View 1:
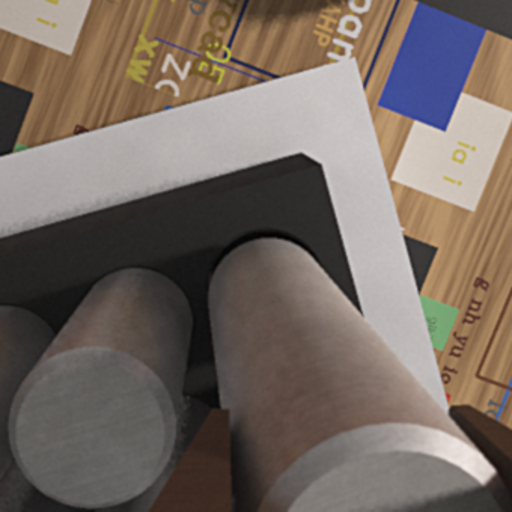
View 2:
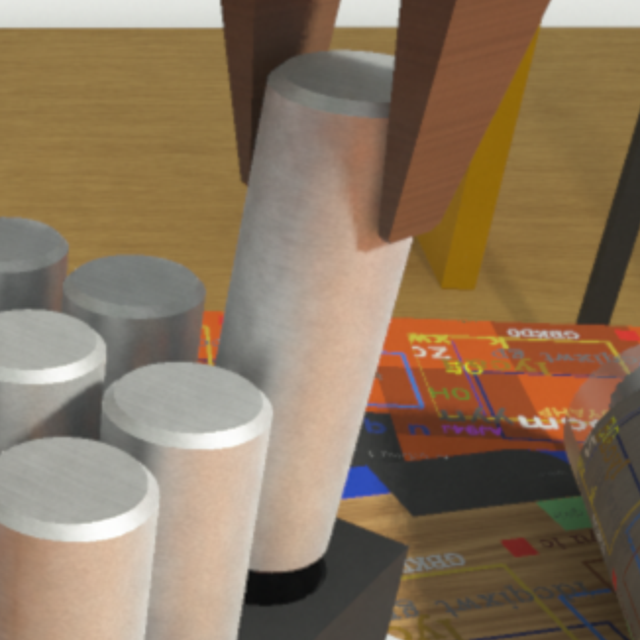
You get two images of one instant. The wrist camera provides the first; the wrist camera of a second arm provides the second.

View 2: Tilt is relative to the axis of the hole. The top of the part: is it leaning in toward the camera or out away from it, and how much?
In toward the camera, 2 degrees

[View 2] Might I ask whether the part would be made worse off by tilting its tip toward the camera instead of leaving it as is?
No

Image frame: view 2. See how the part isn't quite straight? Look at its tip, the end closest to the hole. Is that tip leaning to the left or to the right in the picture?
Left

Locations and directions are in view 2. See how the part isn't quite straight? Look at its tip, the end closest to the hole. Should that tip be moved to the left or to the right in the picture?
Right

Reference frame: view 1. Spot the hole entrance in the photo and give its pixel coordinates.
(265, 287)

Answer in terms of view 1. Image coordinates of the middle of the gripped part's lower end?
(266, 295)

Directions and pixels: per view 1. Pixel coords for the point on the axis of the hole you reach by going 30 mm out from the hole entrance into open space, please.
(273, 323)

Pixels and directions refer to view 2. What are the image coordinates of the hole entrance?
(250, 560)

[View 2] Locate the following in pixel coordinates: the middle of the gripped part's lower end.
(255, 533)

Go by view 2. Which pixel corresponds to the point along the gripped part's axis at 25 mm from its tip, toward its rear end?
(275, 443)

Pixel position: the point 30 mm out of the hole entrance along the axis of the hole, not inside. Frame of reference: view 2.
(268, 451)

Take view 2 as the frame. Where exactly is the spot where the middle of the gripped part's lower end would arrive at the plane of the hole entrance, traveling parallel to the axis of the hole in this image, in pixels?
(250, 560)

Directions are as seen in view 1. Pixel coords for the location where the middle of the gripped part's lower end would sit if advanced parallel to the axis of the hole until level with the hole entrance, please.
(265, 287)
